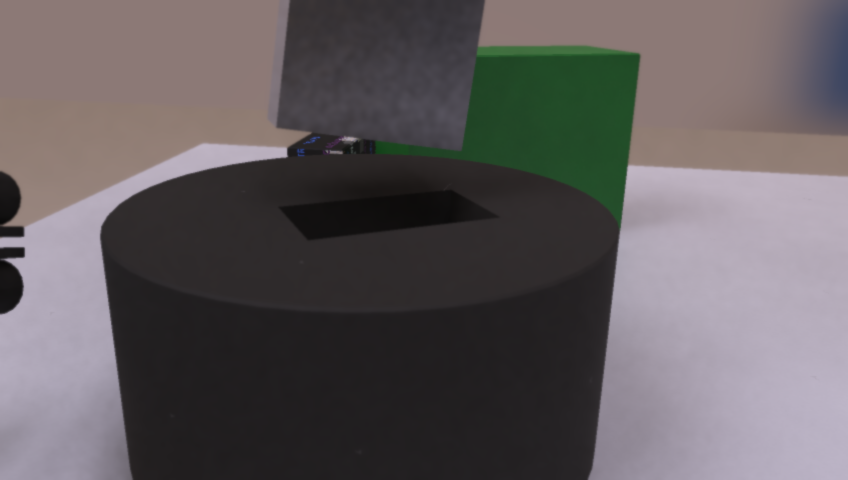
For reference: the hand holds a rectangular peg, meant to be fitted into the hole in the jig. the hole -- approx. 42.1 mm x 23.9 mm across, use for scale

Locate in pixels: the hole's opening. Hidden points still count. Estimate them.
(388, 212)
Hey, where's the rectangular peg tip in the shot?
(361, 134)
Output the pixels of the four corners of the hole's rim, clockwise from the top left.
(277, 206), (451, 189), (501, 217), (307, 240)
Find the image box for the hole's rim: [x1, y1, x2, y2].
[277, 189, 501, 240]
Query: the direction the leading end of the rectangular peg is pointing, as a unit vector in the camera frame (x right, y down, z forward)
[-0.15, 0.97, 0.20]
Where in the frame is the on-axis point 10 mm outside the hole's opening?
(388, 166)
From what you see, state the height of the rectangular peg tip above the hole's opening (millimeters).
14.1 mm
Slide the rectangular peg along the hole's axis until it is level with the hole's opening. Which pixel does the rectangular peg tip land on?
(362, 195)
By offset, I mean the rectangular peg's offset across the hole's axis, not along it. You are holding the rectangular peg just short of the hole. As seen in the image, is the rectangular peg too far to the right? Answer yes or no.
No
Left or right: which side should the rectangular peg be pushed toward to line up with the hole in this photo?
right
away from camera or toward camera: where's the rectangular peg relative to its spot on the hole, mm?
away from camera, 13.3 mm
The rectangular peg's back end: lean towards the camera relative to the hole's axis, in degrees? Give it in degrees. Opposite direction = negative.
-7
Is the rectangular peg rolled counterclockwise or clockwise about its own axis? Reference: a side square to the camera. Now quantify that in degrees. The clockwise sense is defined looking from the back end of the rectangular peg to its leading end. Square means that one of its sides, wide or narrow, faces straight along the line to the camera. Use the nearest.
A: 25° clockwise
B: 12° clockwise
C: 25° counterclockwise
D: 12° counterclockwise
D
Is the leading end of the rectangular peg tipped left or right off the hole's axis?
left
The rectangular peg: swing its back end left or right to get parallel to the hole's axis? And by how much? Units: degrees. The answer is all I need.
left, 8°
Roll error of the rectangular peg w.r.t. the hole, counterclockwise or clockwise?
clockwise
